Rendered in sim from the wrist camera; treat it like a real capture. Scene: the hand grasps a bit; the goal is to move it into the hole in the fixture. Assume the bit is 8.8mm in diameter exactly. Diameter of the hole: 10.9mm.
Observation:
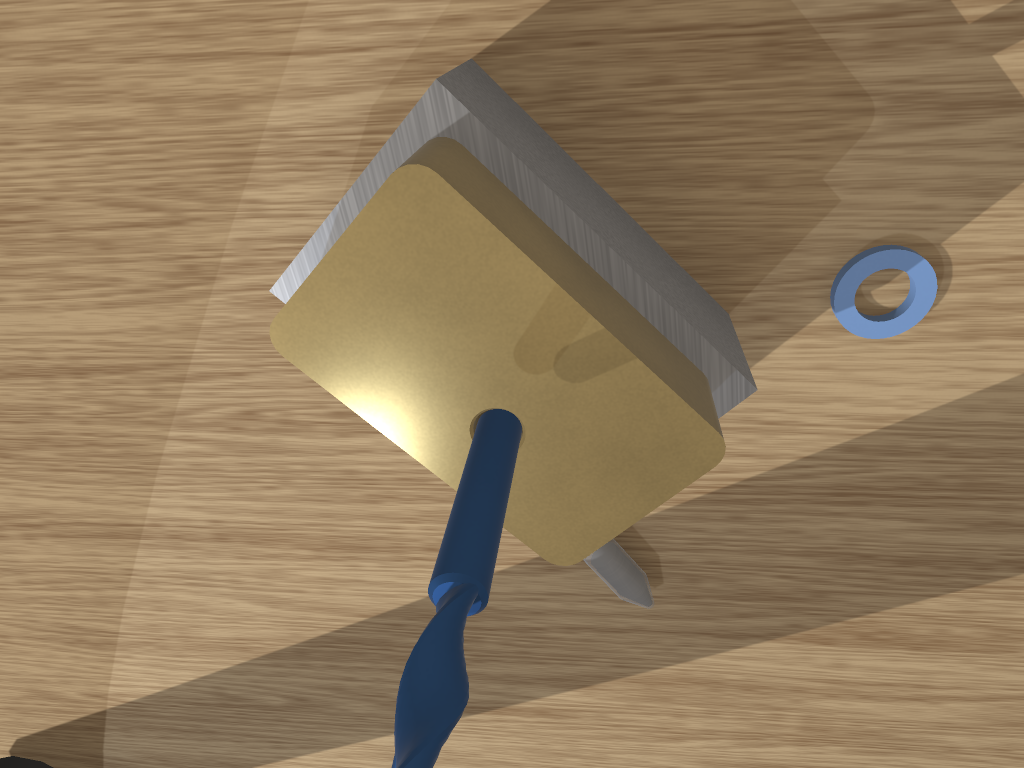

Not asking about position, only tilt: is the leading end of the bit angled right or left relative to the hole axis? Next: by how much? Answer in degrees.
right, 1 degree
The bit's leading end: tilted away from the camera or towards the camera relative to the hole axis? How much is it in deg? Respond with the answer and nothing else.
towards, 1 degree
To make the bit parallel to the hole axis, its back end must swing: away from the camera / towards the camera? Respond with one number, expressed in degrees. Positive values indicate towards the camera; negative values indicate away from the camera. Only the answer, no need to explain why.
1
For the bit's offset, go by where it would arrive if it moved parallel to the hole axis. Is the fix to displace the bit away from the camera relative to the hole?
Yes
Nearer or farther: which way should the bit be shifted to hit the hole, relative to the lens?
Farther
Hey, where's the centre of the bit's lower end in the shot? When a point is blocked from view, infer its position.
(500, 425)
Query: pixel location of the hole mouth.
(497, 432)
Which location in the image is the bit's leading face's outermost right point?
(517, 429)
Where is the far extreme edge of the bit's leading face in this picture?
(497, 439)
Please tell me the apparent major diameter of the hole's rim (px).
50 px
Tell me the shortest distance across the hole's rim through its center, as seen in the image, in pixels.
41 px
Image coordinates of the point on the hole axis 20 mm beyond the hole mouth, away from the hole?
(484, 489)
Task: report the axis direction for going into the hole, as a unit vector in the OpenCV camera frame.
[0.11, -0.49, 0.86]
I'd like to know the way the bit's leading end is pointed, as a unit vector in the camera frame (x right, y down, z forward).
[0.12, -0.51, 0.85]
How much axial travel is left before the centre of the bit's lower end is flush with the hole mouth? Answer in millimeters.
11.4 mm
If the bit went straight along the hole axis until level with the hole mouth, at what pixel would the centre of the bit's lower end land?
(507, 396)
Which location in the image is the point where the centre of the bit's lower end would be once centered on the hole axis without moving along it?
(490, 462)
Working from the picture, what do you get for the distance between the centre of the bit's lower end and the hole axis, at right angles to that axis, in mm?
9.4 mm
